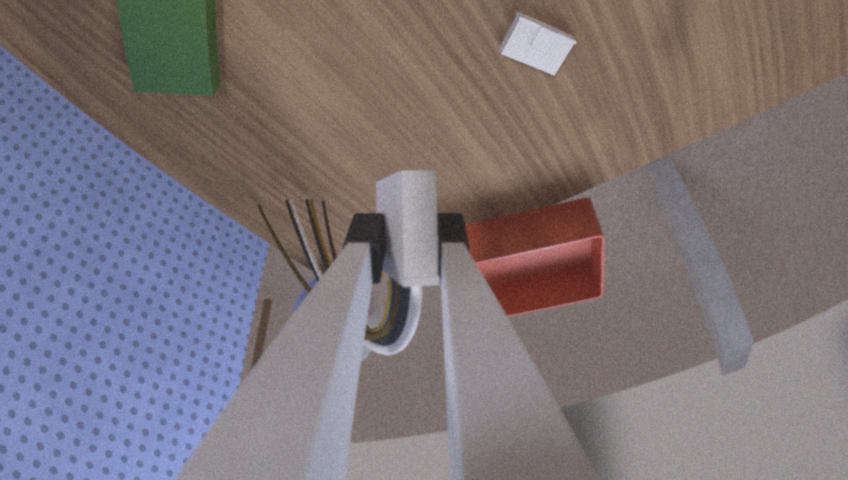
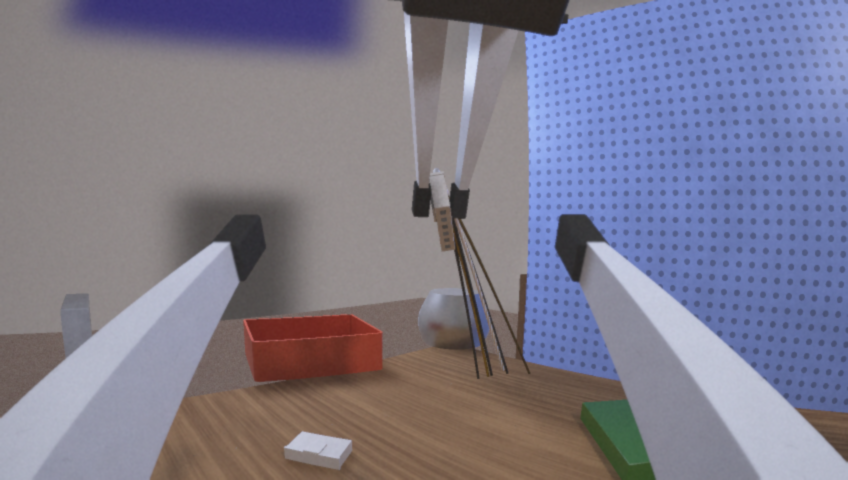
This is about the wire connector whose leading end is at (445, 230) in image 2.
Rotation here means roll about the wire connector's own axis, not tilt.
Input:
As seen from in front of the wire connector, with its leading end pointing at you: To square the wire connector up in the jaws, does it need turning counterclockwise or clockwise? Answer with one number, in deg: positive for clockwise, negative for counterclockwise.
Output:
+15.6
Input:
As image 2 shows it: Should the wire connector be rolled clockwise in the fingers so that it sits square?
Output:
Yes
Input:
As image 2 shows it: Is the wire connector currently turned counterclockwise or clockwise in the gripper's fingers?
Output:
Counterclockwise
